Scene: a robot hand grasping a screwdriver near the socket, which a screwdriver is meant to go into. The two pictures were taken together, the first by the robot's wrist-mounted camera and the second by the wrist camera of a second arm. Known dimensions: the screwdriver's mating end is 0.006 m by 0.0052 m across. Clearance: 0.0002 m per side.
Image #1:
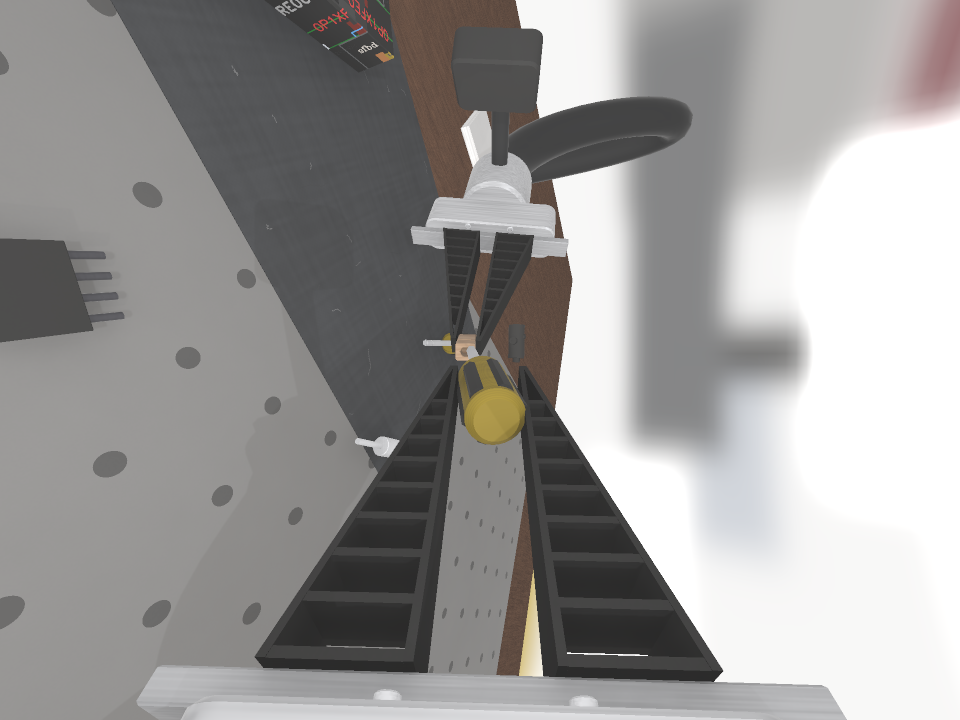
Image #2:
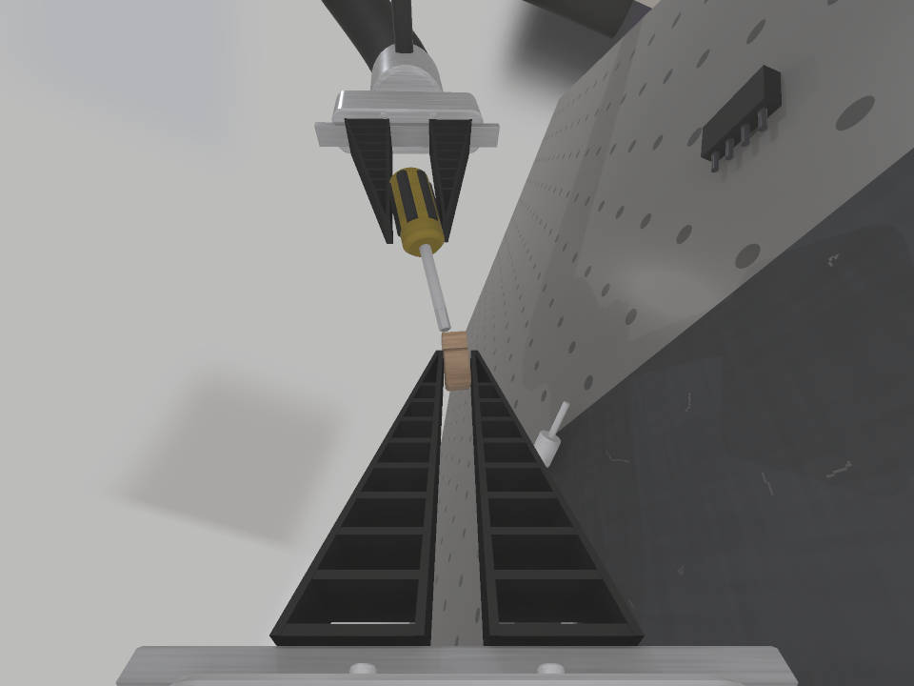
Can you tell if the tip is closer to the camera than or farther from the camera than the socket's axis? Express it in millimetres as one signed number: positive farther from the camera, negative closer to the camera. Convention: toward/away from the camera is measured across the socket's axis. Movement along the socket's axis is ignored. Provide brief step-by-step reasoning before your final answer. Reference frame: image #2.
Image #2: tip at (445, 329), socket at (453, 335)
Image #1: tip at (471, 350), socket at (465, 351)
Let g be the gap along the axis, d the offset away from image #2's camera, and s the offset to the right in image #2
s ≈ -3.6 mm
In image #2 it looks 3.2 mm out along the axis: 0.93 g - 0.36 d = 3.2
In image #1 it looks -1.9 mm out along the axis: 0.28 g + 0.95 d + 0.13 s = -1.9
Solving: g = 2.6 mm, d = -2.3 mm
So: -2.3

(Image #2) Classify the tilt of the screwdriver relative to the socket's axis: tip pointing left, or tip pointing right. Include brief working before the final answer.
Tip at (445, 329)
50 mm back along its center line: (424, 244)
If it were straight, that would be at (437, 243)
The difference has a component of 13.5 px left
At about 1.89 px/mm, that's 13.5 / 1.89 = 7.1 mm
Its rear end leans asin(7.1 / 50) = 8° that way, so its tip points right
So: right
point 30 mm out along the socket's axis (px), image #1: (461, 367)
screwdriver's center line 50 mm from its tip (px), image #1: (481, 378)
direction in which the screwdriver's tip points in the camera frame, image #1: [-0.12, -0.29, 0.95]
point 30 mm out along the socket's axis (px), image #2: (448, 281)
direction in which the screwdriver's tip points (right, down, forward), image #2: [0.24, 0.92, -0.32]
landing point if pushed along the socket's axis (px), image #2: (445, 334)
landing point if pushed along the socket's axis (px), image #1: (471, 349)

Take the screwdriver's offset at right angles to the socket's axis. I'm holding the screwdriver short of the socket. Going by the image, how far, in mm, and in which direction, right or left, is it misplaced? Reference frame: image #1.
3.3 mm, right

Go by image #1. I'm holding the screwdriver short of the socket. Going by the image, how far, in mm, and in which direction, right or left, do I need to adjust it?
3.3 mm, left
